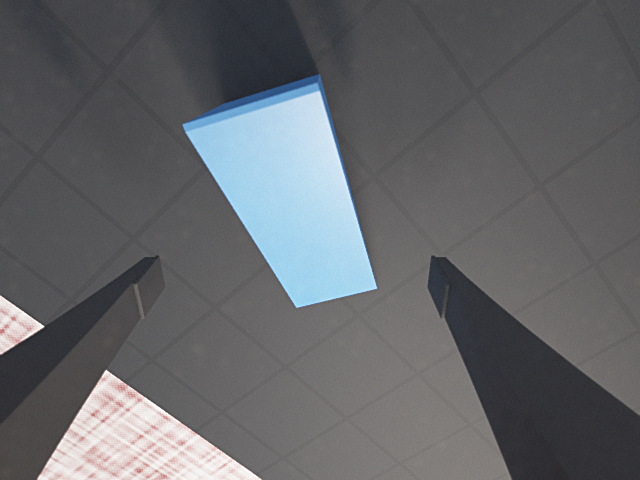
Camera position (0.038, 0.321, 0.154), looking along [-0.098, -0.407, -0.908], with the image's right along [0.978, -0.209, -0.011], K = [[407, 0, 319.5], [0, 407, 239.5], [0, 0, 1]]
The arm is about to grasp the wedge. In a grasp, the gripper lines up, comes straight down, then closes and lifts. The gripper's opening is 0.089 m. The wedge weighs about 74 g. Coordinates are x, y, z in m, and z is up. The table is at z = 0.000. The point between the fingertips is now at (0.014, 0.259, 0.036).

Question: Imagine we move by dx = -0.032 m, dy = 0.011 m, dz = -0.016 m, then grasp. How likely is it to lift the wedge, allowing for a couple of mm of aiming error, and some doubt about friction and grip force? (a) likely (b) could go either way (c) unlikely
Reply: c

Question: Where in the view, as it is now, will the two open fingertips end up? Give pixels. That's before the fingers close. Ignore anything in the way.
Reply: (85, 240) and (327, 240)

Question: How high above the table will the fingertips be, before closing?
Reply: 0.020 m

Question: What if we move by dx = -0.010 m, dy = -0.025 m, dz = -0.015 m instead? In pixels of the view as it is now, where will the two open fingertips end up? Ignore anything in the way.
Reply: (176, 309) and (401, 310)

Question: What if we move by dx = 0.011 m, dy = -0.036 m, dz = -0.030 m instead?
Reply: (240, 304) and (446, 304)
